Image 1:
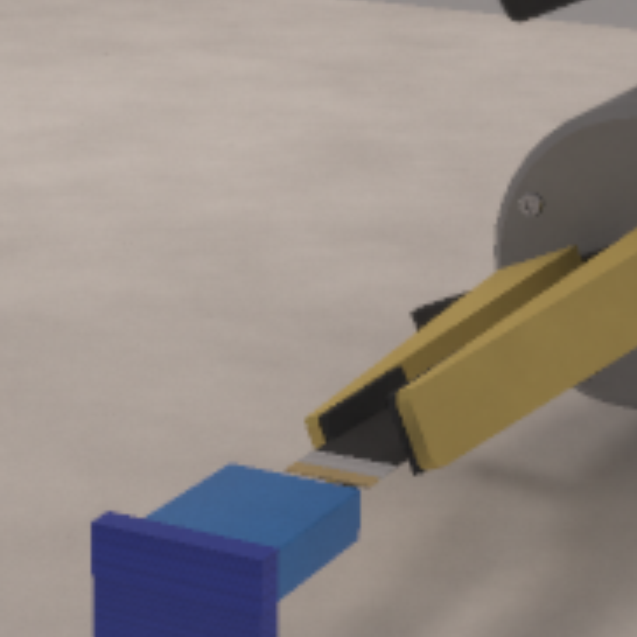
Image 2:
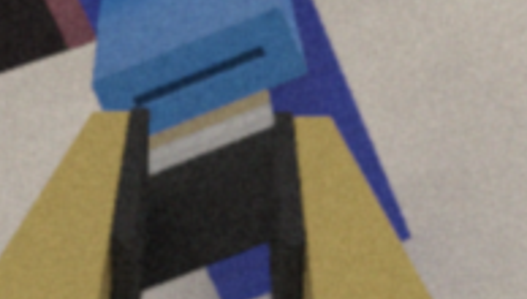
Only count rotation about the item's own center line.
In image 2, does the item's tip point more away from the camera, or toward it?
Away

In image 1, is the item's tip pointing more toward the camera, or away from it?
Toward

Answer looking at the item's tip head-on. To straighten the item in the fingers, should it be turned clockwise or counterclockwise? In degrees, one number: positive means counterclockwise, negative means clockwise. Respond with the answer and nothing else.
24
